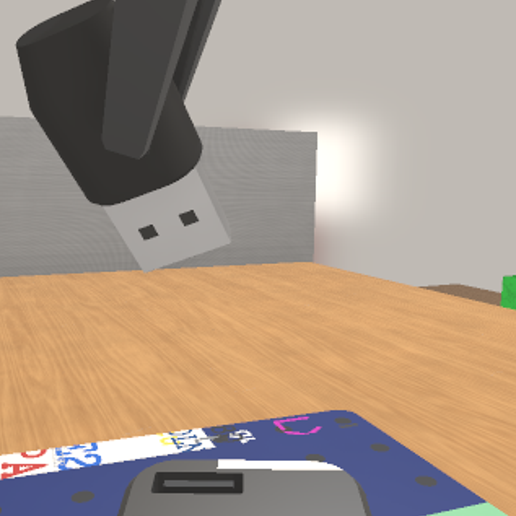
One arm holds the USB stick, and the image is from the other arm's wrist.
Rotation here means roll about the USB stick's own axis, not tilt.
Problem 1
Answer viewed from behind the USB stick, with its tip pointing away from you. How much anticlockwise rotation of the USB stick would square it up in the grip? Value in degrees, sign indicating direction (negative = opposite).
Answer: 5
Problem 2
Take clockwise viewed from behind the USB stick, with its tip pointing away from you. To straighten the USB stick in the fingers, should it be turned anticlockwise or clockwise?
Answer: Anticlockwise
